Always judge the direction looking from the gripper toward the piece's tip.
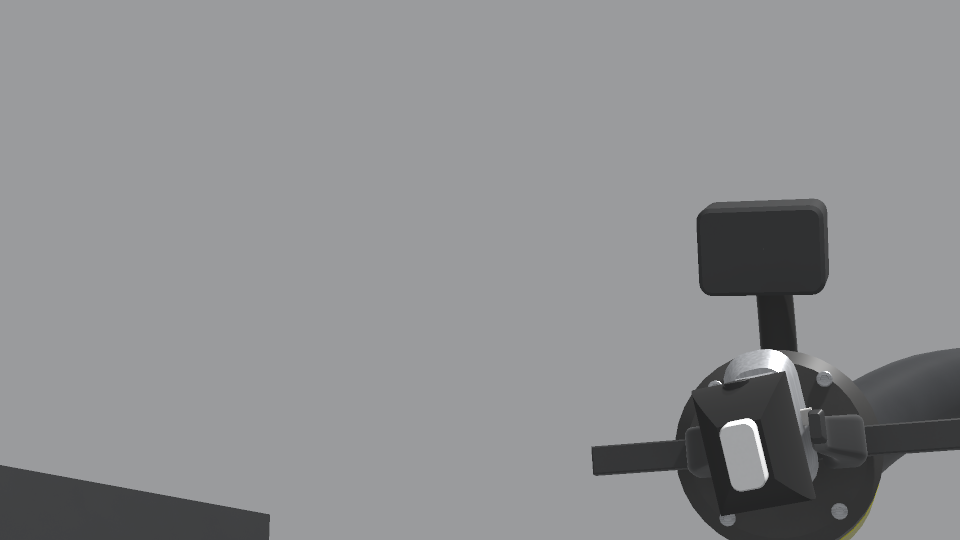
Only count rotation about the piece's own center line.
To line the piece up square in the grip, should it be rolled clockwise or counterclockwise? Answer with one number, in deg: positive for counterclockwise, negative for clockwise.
7

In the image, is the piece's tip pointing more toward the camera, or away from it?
toward

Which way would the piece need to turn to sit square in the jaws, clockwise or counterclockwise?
counterclockwise
